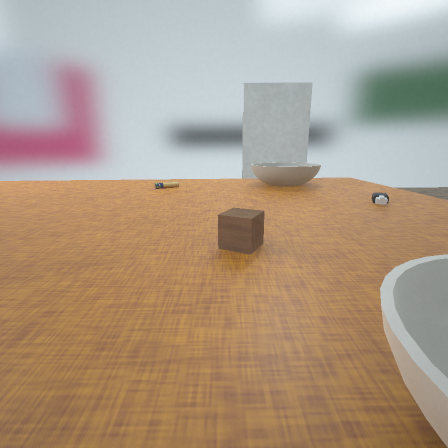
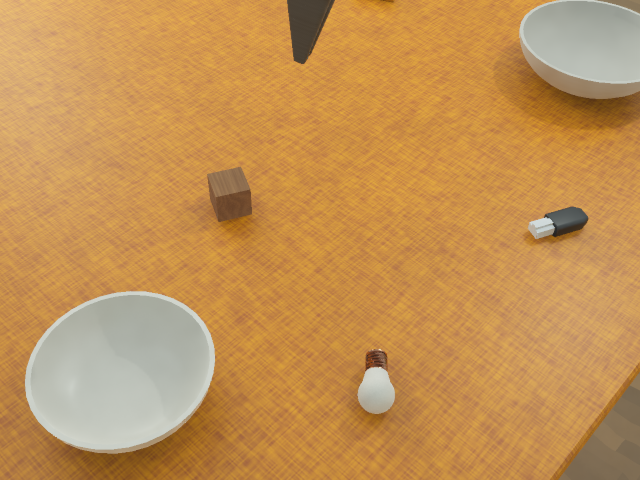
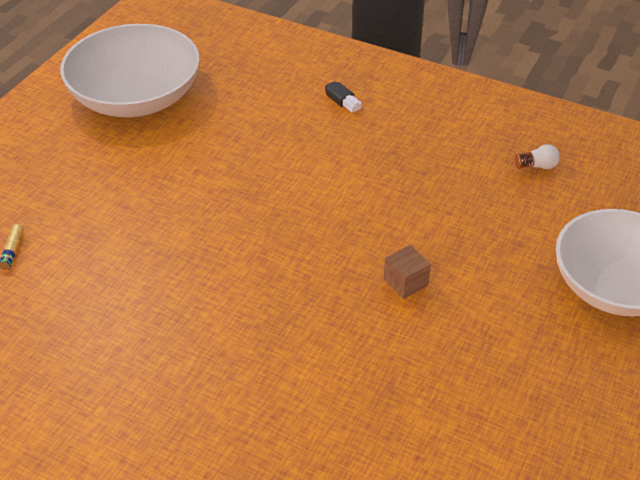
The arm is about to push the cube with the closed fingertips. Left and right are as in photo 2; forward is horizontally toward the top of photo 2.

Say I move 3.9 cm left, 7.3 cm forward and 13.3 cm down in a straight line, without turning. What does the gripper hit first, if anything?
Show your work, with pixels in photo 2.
Path of the gripper's tip: (302, 58) to (250, 153)
Height above the table: 16.8 cm to 3.4 cm
Nothing is in the way.
Answer: Nothing
